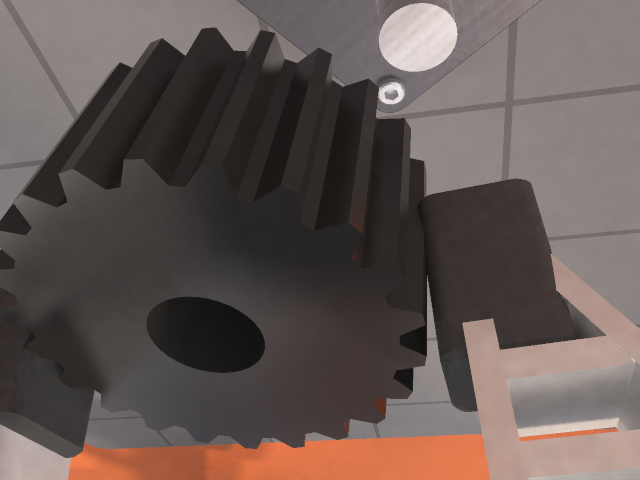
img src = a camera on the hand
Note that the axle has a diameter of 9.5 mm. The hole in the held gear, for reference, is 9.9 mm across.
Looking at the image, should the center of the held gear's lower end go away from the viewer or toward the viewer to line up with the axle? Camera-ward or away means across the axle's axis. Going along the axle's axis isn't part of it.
toward
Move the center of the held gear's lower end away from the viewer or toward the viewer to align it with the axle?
toward
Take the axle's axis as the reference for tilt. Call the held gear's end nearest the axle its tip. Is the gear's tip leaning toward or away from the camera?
It's leaning away from the camera.
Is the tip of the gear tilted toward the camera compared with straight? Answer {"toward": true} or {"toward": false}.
{"toward": false}
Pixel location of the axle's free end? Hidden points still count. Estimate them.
(417, 38)
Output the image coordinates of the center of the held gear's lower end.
(252, 192)
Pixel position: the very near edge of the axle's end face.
(421, 3)
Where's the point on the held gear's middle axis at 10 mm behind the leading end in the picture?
(230, 260)
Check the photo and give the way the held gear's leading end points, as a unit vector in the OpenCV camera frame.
[0.13, -0.68, 0.72]
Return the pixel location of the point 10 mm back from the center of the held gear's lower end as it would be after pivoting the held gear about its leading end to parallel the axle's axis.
(241, 269)
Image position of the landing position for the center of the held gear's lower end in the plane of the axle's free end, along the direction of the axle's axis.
(270, 59)
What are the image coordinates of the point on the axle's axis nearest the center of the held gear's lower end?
(434, 172)
